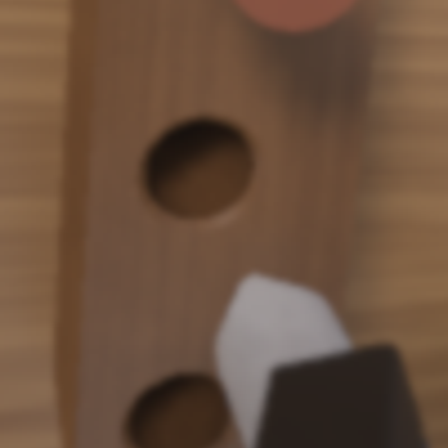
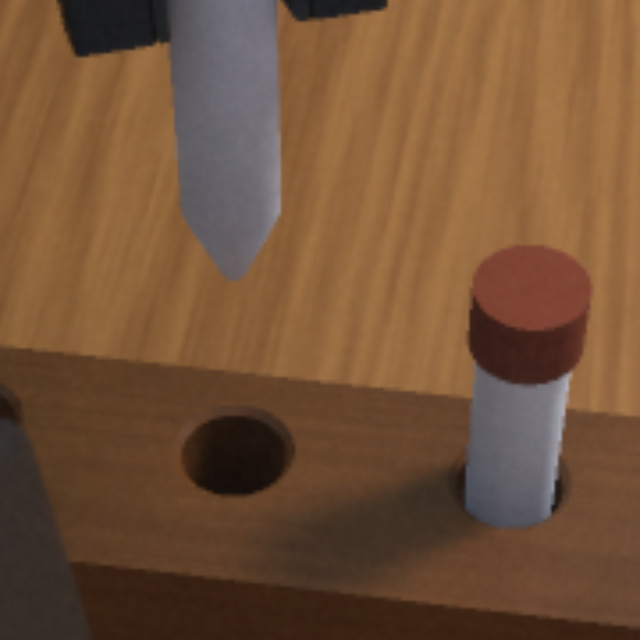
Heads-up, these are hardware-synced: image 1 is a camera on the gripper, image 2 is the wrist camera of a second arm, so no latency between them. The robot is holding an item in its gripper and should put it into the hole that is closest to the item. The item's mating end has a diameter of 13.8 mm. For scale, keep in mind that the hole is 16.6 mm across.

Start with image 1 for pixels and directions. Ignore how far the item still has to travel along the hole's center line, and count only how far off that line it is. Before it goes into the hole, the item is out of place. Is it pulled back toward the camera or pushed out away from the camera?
Pulled back

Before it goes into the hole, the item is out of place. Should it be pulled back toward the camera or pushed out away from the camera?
Pushed out
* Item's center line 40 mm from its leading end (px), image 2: (223, 39)
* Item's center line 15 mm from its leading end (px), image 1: (283, 355)
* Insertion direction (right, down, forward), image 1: [-0.35, -0.28, 0.89]
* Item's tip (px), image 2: (234, 271)
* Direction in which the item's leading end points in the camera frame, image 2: [-0.01, 0.56, 0.83]

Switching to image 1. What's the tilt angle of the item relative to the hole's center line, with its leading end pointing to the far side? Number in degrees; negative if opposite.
0

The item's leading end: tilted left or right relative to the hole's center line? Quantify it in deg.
0 degrees
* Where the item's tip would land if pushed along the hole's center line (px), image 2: (242, 448)
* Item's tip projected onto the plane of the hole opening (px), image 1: (198, 166)
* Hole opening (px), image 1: (201, 173)
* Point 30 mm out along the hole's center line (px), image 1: (244, 267)
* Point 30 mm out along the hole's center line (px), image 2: (226, 312)
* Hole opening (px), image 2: (233, 450)
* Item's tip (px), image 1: (253, 288)
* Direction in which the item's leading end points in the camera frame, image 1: [-0.35, -0.28, 0.89]

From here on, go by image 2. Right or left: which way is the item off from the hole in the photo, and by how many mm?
Right, 1.3 mm

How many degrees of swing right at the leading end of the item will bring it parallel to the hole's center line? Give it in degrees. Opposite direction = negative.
0
